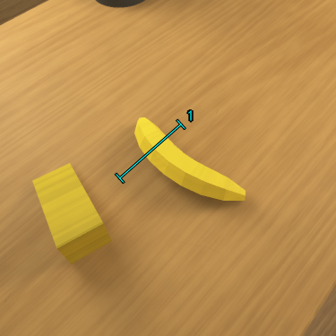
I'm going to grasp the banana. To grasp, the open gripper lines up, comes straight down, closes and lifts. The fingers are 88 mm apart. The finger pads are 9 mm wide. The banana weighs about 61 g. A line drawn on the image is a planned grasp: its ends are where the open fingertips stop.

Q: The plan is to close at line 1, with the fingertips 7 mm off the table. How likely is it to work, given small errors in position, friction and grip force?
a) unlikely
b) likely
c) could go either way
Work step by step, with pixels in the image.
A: Open fingertips: (119, 178) and (180, 124)
Way in: clear.
The fingers overlap it by 19 mm from their tips.
Width at the pads: 31 mm
Once gripped, the pads press on it about 10° from head-on.
Weight: about 61 g
Center of mass: (178, 161), 33 mm horizontally from the middle of where it's gripped
The pads can hold that.
Answer: b
